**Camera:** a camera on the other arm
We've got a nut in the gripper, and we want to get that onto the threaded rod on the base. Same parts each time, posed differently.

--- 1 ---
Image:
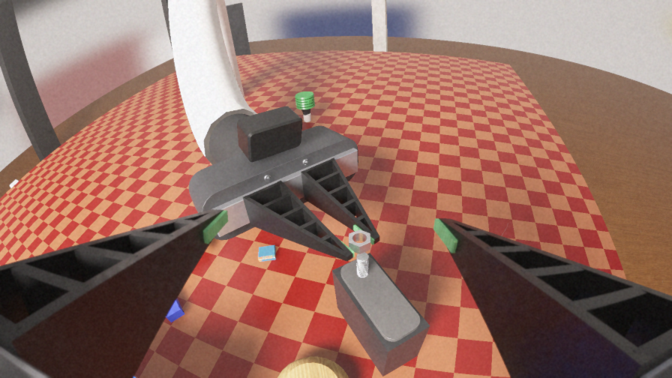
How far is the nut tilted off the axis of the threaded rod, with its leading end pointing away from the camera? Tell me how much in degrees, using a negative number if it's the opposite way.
-4
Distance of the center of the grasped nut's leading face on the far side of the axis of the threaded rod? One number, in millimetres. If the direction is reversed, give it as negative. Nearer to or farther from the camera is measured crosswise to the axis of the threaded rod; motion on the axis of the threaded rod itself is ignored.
-0.2
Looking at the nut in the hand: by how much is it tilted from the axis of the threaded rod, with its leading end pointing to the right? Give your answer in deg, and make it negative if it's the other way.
-1

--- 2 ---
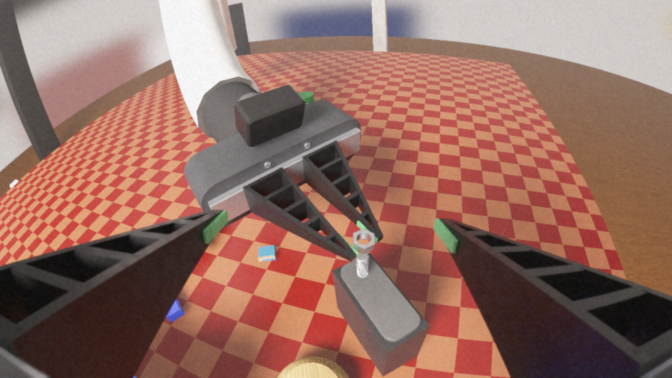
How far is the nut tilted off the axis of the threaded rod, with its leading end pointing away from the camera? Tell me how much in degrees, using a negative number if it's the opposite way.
8
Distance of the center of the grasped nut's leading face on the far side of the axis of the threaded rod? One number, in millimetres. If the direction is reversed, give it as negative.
1.5
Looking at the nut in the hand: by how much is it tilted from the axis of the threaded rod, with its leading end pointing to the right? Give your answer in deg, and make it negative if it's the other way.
-4

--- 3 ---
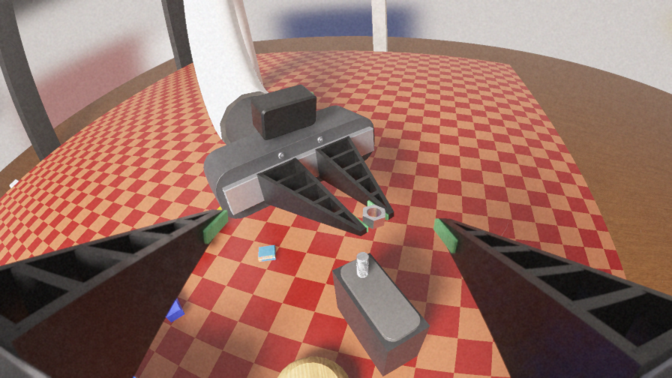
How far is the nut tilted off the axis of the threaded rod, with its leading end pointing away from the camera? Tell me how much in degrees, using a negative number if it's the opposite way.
-3
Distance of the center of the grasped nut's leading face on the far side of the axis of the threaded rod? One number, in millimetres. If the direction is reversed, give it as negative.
7.0
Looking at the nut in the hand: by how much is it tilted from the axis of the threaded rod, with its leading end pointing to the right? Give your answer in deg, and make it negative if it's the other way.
-4

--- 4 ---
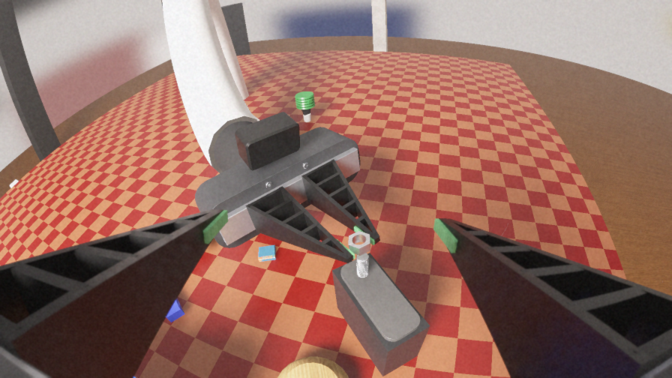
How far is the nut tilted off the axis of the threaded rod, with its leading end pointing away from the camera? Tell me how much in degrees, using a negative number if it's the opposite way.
-2
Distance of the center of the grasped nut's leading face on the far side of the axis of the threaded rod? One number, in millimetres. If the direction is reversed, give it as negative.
0.9
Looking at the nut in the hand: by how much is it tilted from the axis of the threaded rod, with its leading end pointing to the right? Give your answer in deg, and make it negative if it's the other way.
4
